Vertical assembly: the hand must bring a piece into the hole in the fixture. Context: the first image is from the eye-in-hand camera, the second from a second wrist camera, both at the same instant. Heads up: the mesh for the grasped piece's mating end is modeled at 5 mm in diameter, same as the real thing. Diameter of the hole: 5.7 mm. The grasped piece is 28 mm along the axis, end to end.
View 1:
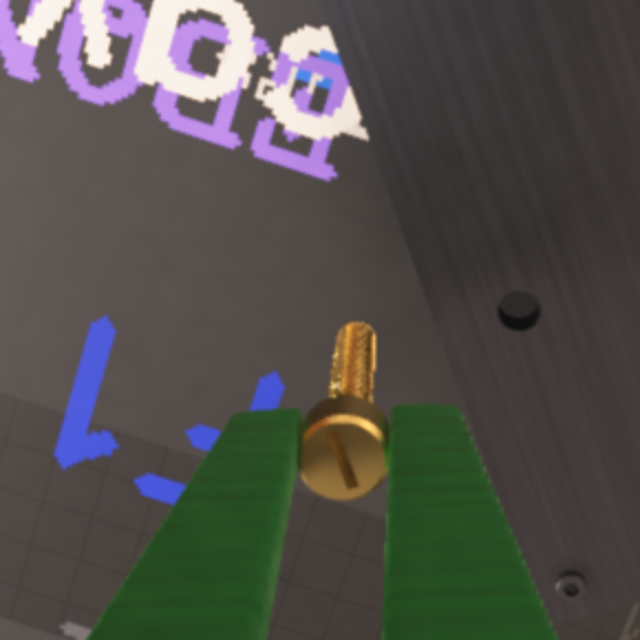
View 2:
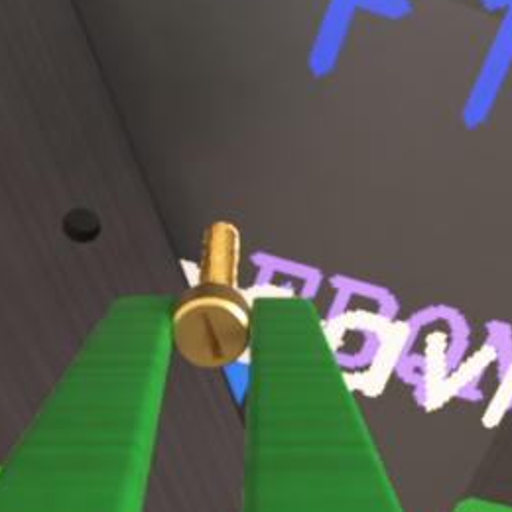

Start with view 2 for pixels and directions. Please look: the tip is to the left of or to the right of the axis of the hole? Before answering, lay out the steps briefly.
Tip at (221, 237), hole at (81, 225)
Gap along the axis ≈ 7.4 mm
Pushed straight in, it lands at (220, 218)
Its miss has a component of 137.6 px to the right
Scale that way ≈ 6.78 px/mm
Offset = 137.6 / 6.78 = 20.3 mm
Final answer: right
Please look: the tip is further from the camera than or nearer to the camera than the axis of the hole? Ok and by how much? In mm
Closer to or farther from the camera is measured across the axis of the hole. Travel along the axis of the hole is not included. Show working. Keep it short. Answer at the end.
View 2: tip at (221, 237), hole at (81, 225)
View 1: tip at (356, 339), hole at (519, 311)
Let g be the gap along the axis, d the offset away from view 2's camera, and s the offset to the right in view 2
s ≈ 20.3 mm
In view 2 it looks -3.1 mm out along the axis: 0.4 g + 0.9 d - 0.15 s = -3.1
In view 1 it looks 2.9 mm out along the axis: 0.4 g - 0.9 d - 0.15 s = 2.9
Solving: g = 7.4 mm, d = -3.3 mm
Final answer: nearer, 3.3 mm
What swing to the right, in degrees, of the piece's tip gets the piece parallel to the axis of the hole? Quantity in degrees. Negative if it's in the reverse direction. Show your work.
Tip at (221, 237)
20 mm back along its center line: (214, 302)
If it were straight, that would be at (226, 302)
The difference has a component of 12.5 px to the left
At about 7.97 px/mm, that's 12.5 / 7.97 = 1.6 mm
Its tail end leans asin(1.6 / 20) = 5° that way, so its tip points to the right
Final answer: -5
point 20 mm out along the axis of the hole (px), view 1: (522, 383)
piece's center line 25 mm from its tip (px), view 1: (344, 443)
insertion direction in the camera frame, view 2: [-0.08, -0.47, 0.88]
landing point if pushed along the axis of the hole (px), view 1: (363, 314)
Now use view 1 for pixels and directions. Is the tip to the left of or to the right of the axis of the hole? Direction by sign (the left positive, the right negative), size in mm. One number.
20.3
